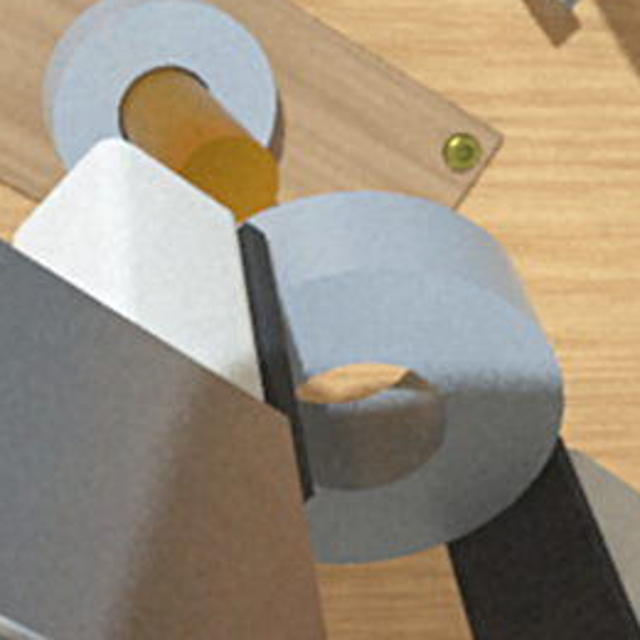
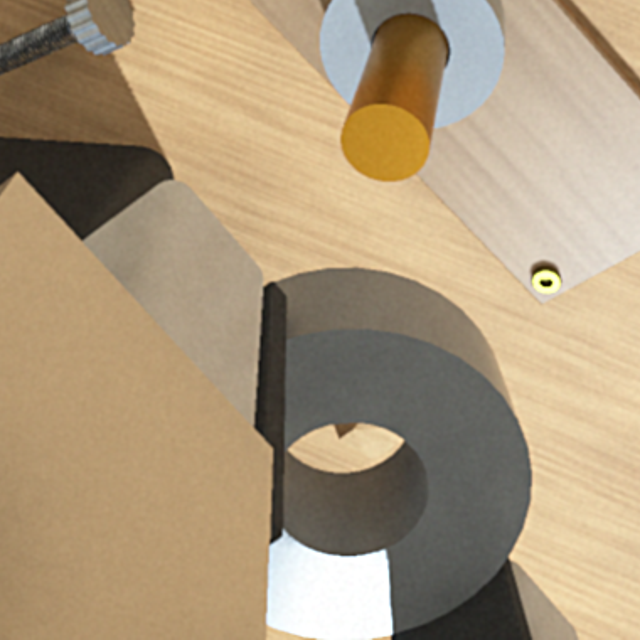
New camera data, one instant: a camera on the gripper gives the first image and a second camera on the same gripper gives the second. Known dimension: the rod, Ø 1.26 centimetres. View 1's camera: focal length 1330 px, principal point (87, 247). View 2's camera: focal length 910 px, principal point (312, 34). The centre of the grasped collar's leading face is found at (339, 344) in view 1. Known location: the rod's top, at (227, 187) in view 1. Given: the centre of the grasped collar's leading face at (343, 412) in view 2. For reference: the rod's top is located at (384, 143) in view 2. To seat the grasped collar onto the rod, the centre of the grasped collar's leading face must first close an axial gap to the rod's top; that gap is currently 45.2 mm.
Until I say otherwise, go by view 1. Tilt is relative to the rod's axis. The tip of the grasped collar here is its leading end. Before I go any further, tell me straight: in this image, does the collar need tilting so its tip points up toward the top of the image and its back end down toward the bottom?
No
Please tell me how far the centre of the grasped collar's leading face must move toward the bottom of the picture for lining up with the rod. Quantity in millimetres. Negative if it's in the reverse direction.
+2.0
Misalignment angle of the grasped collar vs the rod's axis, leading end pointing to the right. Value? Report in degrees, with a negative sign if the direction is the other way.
+10
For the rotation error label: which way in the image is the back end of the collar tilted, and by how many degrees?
Left, 10°
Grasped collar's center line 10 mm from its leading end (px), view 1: (359, 425)
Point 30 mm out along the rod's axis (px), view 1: (312, 290)
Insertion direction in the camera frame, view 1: [-0.18, -0.37, 0.91]
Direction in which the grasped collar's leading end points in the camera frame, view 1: [0.00, -0.58, 0.81]
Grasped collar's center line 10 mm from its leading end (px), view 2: (349, 488)
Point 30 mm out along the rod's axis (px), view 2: (346, 284)
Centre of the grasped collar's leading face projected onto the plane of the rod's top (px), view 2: (401, 162)
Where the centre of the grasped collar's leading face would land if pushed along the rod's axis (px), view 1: (202, 173)
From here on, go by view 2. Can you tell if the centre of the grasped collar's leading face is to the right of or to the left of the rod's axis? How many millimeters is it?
2.9 mm right
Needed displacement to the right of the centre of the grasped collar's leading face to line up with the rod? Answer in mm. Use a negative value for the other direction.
-2.9
